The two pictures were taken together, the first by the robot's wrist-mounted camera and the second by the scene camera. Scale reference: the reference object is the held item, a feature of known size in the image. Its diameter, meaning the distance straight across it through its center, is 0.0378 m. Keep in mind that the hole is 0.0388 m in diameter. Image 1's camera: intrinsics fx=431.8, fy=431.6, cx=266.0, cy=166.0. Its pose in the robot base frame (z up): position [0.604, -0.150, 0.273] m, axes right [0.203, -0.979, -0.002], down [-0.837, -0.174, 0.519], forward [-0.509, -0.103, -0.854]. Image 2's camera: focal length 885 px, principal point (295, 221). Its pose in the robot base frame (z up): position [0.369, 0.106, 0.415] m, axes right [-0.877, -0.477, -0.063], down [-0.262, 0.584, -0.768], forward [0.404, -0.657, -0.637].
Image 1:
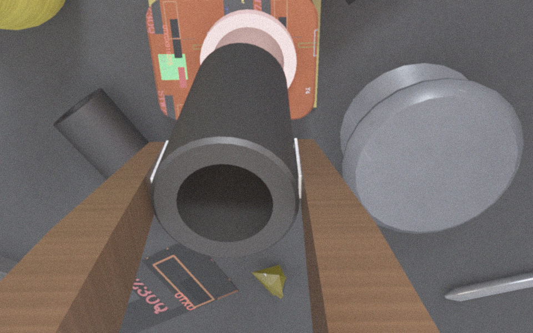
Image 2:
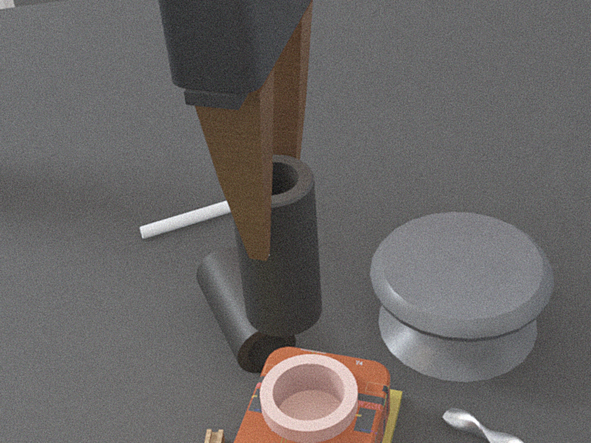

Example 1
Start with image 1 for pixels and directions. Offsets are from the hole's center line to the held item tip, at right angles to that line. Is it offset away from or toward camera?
Toward
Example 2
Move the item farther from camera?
Yes
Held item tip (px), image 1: (241, 88)
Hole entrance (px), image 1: (248, 63)
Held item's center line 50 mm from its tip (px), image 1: (233, 147)
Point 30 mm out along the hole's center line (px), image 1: (246, 83)
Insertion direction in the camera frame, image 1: [0.00, -0.52, 0.85]
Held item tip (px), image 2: (284, 308)
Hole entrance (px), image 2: (308, 391)
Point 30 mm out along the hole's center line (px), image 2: (305, 353)
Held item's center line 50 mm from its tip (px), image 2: (276, 231)
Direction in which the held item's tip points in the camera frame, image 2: [0.06, 0.77, 0.64]
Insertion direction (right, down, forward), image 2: [0.06, 0.77, 0.64]
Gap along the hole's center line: 0.0609 m
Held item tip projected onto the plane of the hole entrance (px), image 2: (292, 388)
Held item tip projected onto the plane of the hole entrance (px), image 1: (247, 46)
